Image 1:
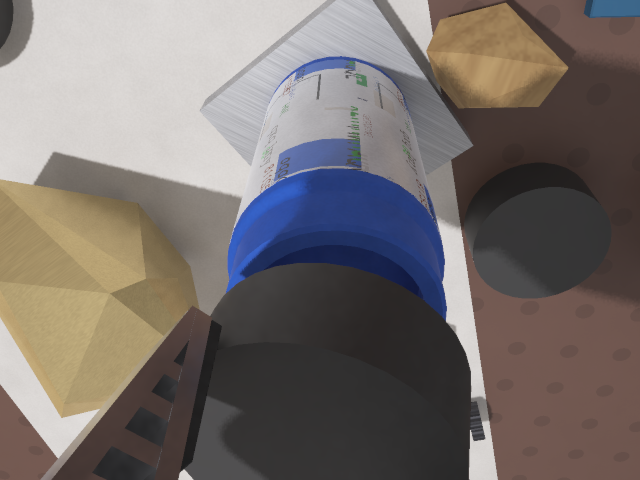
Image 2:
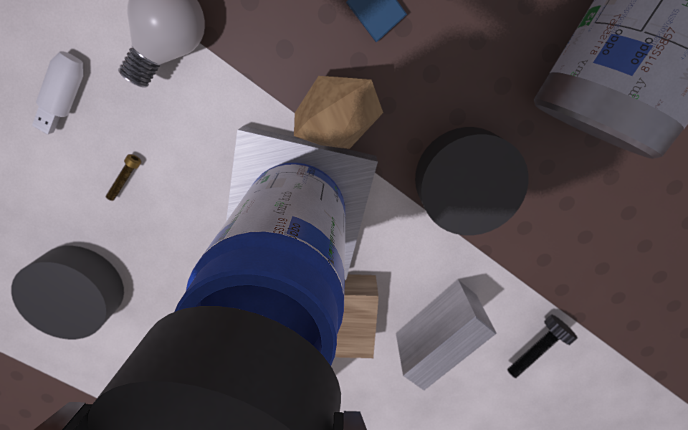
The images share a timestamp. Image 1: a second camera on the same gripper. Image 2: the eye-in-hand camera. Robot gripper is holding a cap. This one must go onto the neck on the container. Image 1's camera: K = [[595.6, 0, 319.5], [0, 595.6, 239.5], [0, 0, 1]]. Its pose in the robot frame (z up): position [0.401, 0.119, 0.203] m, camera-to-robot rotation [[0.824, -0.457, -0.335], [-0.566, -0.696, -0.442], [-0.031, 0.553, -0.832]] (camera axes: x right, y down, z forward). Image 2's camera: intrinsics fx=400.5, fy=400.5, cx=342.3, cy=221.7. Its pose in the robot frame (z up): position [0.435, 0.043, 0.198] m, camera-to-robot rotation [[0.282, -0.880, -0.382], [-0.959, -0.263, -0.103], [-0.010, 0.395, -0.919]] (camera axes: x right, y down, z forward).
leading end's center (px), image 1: x=333, y=370
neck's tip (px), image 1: x=334, y=320
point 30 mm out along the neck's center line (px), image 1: x=332, y=433
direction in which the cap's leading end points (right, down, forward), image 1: [0.22, -0.55, 0.81]
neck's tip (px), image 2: x=253, y=343
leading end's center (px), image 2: x=240, y=382
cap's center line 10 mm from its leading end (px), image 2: x=225, y=418
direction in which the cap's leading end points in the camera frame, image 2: [0.16, -0.51, 0.85]
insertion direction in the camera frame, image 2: [0.01, -0.40, 0.92]
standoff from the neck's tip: 15 mm
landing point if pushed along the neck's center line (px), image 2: x=253, y=343
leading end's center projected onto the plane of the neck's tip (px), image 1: x=334, y=320
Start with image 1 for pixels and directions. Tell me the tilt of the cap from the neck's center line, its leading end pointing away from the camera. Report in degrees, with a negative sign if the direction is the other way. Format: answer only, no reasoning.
-0.5
